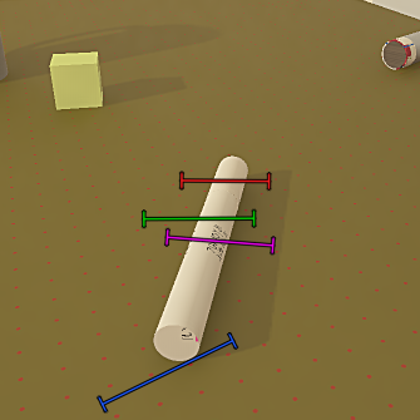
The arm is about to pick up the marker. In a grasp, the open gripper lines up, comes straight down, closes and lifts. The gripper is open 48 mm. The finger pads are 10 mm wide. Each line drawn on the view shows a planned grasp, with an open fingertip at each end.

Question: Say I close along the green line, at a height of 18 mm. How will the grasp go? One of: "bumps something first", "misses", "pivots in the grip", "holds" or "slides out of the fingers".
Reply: misses
